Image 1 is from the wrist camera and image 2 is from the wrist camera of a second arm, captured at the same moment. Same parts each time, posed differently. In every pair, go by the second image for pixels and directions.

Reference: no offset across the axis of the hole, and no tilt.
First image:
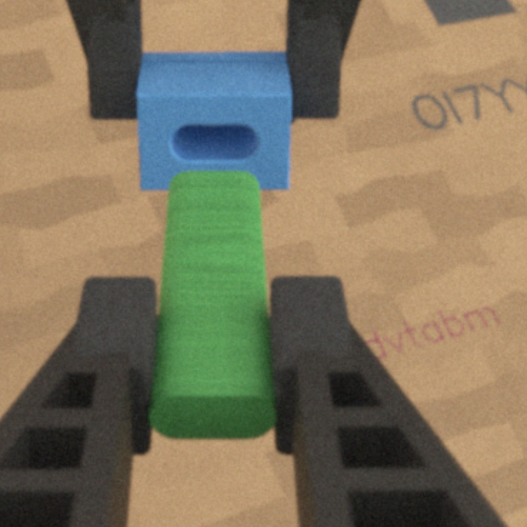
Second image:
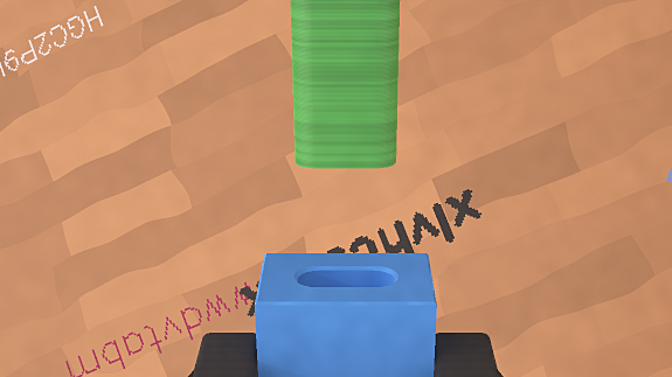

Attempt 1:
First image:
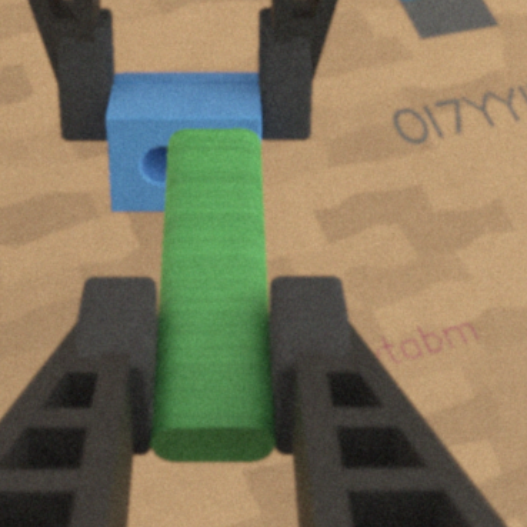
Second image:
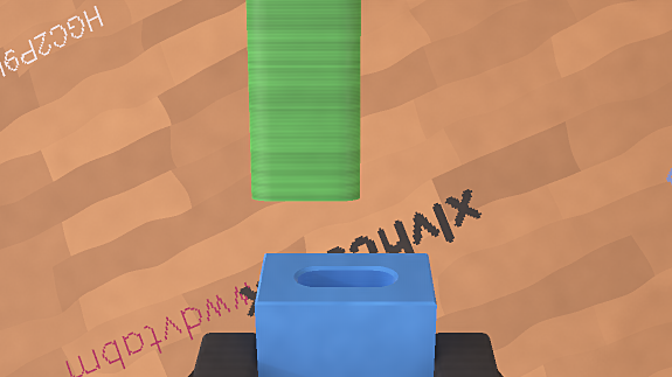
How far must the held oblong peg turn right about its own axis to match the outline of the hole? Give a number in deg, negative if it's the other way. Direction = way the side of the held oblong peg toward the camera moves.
0

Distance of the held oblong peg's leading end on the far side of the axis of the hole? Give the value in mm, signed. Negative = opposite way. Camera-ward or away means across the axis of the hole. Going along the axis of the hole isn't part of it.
-11.4

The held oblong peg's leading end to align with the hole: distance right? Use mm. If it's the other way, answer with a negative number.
5.8
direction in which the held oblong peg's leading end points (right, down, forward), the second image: [0.00, 0.95, 0.30]
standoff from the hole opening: 17.6 mm

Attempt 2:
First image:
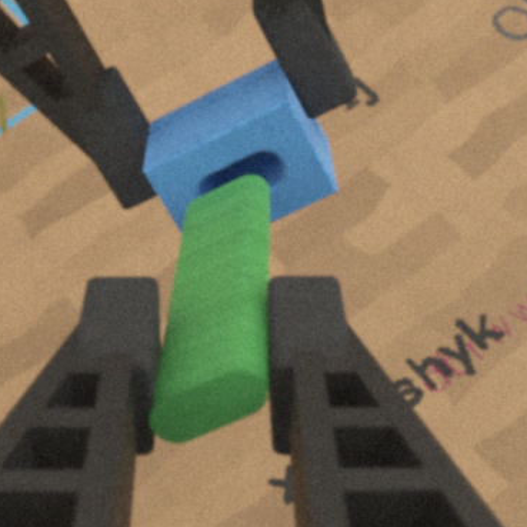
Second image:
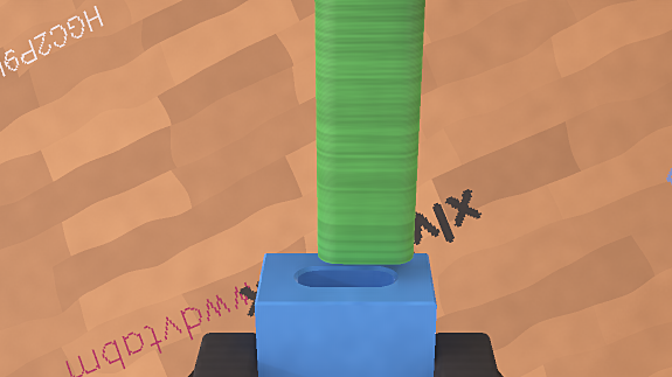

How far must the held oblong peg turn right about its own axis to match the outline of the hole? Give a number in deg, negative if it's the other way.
0

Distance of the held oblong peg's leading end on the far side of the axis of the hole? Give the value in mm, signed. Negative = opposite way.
1.1

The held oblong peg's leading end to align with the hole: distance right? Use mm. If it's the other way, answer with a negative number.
-3.1
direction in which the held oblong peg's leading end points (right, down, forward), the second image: [-0.01, 0.84, 0.53]
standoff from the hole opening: 3.3 mm

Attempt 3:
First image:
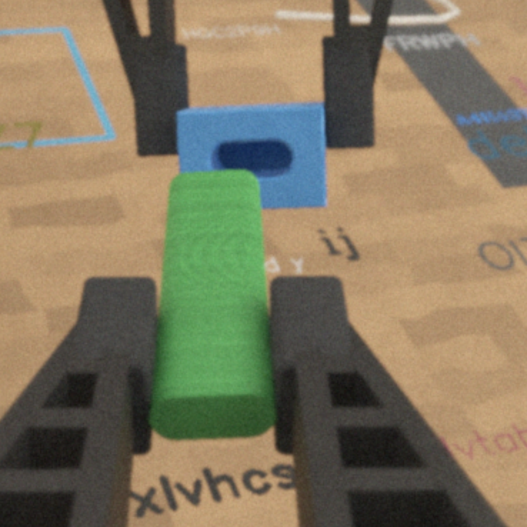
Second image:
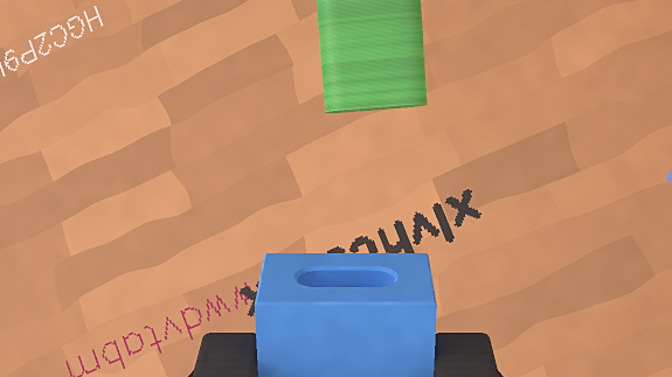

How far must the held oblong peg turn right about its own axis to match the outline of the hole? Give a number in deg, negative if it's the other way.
1

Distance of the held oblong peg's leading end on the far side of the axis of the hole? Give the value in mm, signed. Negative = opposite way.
2.3

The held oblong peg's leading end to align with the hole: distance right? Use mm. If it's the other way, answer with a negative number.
-4.5
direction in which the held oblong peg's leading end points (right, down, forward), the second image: [0.07, 0.98, 0.17]
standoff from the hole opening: 26.3 mm
